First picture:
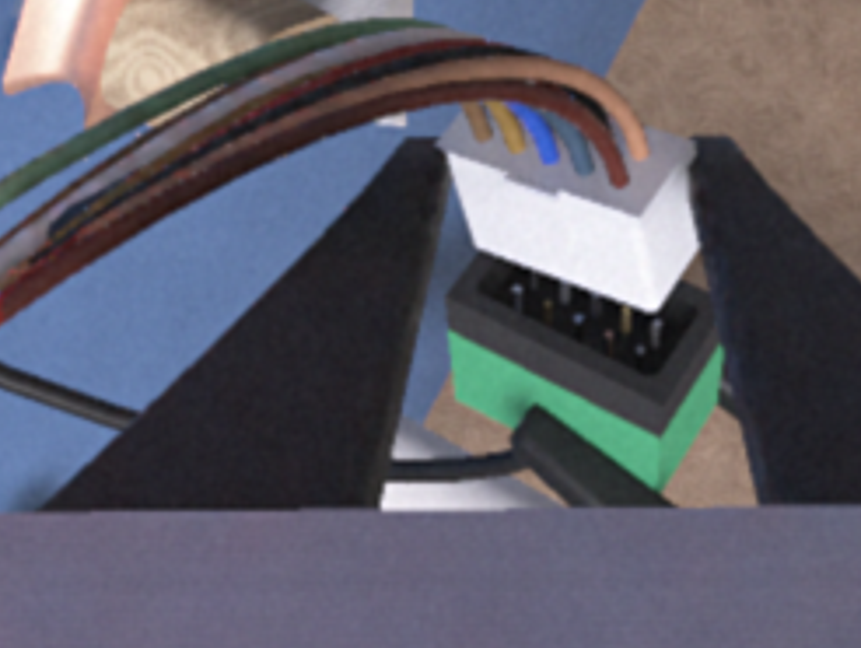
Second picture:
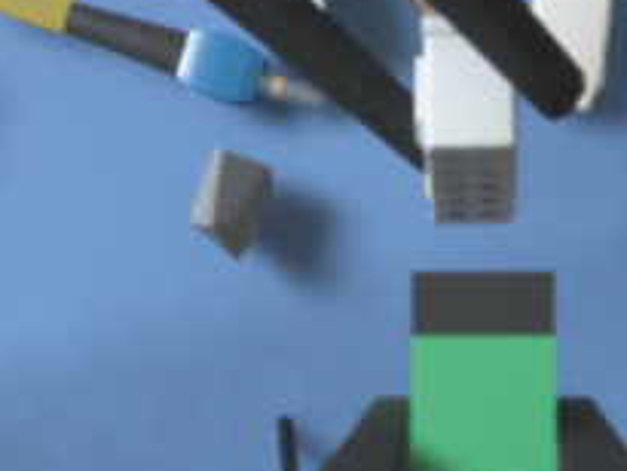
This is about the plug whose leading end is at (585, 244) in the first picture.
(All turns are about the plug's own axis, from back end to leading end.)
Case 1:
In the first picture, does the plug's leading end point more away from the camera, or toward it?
Away

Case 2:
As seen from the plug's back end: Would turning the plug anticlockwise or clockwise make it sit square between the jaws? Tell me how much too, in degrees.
31.5° anticlockwise

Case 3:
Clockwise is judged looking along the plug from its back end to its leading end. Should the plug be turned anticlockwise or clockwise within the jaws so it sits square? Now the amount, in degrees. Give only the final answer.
31.5° anticlockwise
